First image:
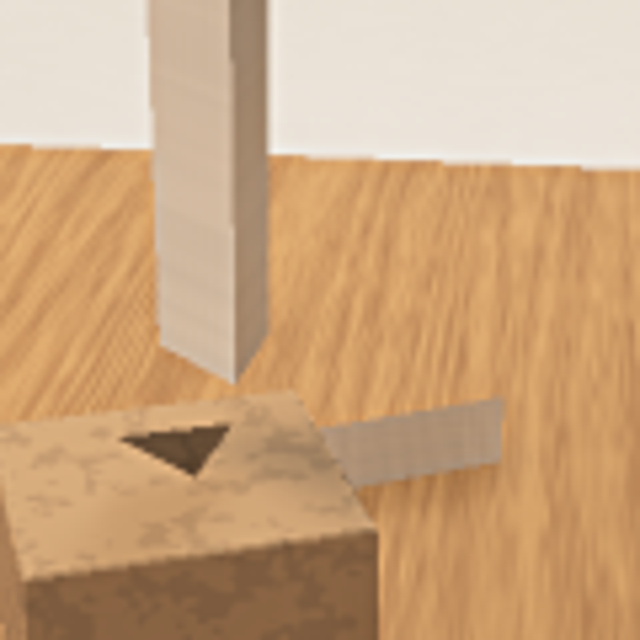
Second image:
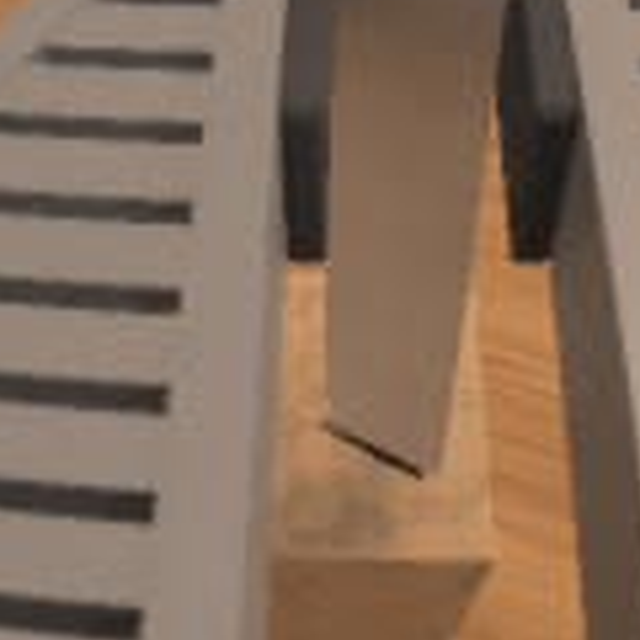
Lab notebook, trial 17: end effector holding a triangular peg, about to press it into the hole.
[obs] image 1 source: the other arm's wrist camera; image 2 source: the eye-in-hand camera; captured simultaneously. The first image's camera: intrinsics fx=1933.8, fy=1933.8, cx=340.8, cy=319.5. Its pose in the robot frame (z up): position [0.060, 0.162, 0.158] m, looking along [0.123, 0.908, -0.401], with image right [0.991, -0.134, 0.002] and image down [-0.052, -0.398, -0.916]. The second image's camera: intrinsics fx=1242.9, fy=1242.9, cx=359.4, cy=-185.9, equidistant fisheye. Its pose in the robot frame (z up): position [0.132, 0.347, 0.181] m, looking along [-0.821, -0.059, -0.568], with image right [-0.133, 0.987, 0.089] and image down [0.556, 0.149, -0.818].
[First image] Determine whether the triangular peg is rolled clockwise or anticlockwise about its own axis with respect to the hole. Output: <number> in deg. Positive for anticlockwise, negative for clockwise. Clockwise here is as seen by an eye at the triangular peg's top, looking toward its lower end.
-1
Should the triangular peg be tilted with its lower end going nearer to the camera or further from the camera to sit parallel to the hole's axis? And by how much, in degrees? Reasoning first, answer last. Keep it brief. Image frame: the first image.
Lower end at (221,353)
30 mm back along its center line: (216,94)
If it were straight, that would be at (215,87)
The difference has a component of 6.6 px nearer to the camera
At about 2.87 px/mm, that's 6.6 / 2.87 = 2.3 mm
Its top leans asin(2.3 / 30) = 4° that way, so its lower end points further from the camera
Answer: Nearer, 4°
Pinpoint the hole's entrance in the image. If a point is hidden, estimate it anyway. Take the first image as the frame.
(181,445)
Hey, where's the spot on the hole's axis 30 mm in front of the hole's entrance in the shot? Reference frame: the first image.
(172,188)
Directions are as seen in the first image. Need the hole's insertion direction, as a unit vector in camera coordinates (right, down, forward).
[0.00, 0.92, 0.40]
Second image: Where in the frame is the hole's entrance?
(385,426)
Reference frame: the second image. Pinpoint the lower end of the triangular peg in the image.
(401,422)
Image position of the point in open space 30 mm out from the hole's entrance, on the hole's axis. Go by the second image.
(421,275)
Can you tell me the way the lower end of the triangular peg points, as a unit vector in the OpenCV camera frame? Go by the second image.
[-0.01, 0.83, 0.56]
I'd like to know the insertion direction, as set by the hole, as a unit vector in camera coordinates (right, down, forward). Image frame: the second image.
[-0.09, 0.82, 0.57]
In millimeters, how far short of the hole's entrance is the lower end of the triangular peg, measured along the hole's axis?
10.4 mm
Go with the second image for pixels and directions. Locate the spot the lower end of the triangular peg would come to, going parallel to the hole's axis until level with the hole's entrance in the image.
(389,466)
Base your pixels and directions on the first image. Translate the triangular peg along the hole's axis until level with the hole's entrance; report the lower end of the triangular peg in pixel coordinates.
(224,438)
